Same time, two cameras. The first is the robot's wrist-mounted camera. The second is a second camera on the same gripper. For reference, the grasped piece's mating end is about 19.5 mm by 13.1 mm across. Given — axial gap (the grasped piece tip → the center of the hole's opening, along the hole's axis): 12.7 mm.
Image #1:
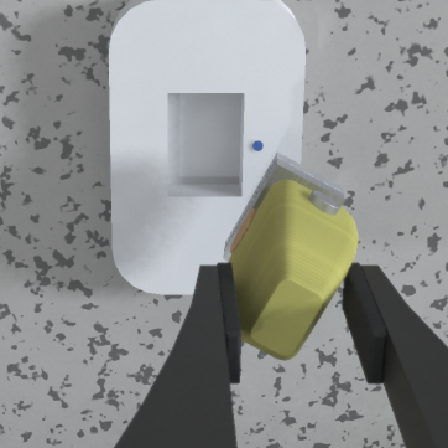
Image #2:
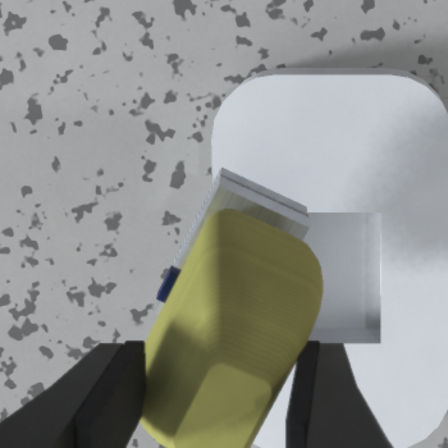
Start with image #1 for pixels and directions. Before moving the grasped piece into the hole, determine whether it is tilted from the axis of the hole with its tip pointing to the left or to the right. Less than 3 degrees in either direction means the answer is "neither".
Right
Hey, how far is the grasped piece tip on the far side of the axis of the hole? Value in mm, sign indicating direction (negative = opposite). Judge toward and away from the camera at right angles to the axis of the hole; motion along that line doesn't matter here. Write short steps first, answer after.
Image #1: tip at [282, 213], hole at [205, 145]
Image #2: tip at [233, 244], hole at [334, 278]
Let g be the gap along the axis, d the offset away from image #1's camera, and s the offset to the right in image #1
s ≈ 11.6 mm
In image #1 it looks 13.8 mm out along the axis: 0.32 g + 0.94 d - 0.09 s = 13.8
In image #2 it looks -3.2 mm out along the axis: 0.29 g - 0.91 d + 0.3 s = -3.2
Solving: g = 12.8 mm, d = 11.4 mm
So: +11.4
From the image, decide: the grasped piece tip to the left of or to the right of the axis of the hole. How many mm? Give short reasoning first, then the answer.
Tip at [282, 213], hole at [205, 145]
Gap along the axis ≈ 12.7 mm
Pushed straight in, it lands at [275, 188]
Its miss has a component of 60.4 px to the right
Scale that way ≈ 5.22 px/mm
Offset = 60.4 / 5.22 = 11.6 mm
So: 11.6 mm right
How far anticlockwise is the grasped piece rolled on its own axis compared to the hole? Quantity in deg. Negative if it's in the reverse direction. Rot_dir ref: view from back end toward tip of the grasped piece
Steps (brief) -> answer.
Across its tip, its midline runs from [252, 197] to [312, 229]
Matched to the hole, that would run from [248, 212] to [317, 214]
So it's rolled about 27° clockwise
So: -27
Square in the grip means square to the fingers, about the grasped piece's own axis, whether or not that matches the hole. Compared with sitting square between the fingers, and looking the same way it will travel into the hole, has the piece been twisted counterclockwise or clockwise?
clockwise
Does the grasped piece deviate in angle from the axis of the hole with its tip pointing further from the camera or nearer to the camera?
Further
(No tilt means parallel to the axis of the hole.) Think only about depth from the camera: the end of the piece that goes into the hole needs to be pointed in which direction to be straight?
Toward the camera
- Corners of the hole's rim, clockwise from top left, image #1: [167, 92], [244, 92], [241, 196], [167, 196]
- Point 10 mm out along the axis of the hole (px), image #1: [207, 162]
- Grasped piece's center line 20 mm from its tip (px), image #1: [283, 248]
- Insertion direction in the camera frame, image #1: [0.00, -0.33, 0.94]
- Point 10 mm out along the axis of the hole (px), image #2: [331, 298]
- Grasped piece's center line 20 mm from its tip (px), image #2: [229, 299]
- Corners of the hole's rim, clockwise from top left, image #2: [286, 212], [381, 212], [381, 343], [287, 343]
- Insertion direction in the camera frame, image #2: [0.00, -0.15, 0.99]
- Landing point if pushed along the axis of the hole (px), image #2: [243, 223]
